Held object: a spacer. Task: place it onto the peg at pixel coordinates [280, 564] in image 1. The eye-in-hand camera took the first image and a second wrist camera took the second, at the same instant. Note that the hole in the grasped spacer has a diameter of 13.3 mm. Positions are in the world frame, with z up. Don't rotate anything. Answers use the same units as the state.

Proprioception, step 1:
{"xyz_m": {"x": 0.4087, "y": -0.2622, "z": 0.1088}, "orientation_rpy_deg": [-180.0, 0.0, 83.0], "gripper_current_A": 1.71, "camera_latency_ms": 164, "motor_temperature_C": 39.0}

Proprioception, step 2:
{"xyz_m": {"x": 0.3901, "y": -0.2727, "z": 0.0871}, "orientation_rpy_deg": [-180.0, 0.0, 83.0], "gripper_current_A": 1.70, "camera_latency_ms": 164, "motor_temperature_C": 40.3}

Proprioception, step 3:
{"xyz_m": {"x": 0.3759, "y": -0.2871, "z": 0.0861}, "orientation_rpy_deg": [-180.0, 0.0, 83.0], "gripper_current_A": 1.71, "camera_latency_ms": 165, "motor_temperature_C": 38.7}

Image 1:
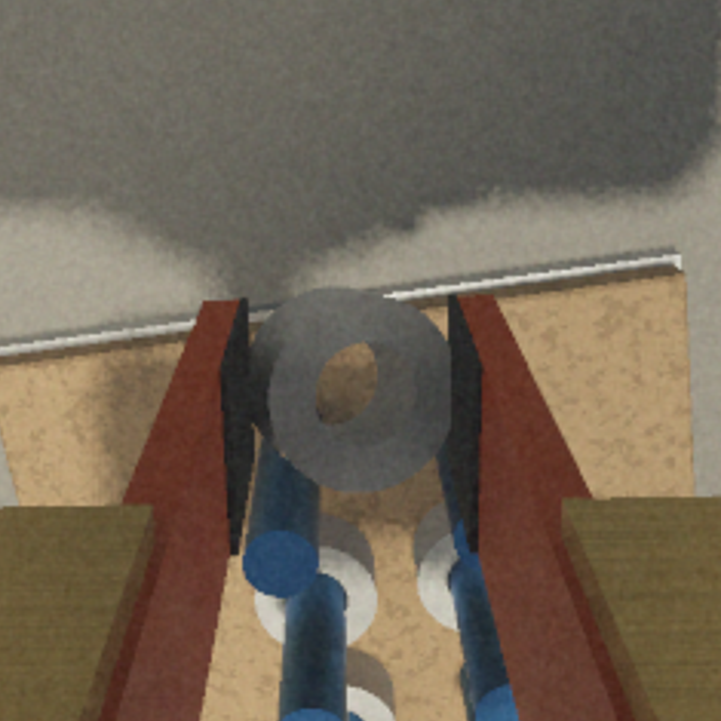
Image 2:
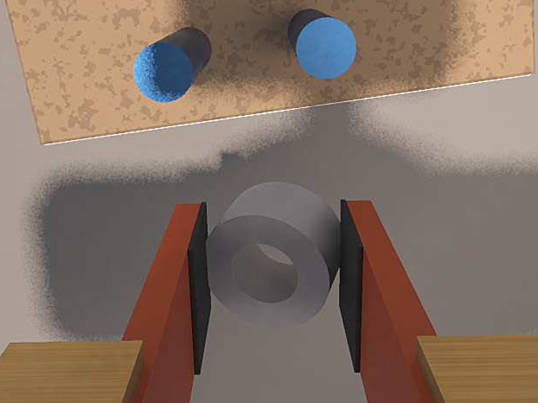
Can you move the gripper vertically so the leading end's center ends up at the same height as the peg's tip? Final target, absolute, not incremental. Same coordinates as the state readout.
{"x": 0.3759, "y": -0.2871, "z": 0.0746}
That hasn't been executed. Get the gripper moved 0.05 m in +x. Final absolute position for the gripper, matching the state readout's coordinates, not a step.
{"x": 0.4259, "y": -0.2871, "z": 0.0861}
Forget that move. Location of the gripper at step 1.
{"x": 0.4087, "y": -0.2622, "z": 0.1088}
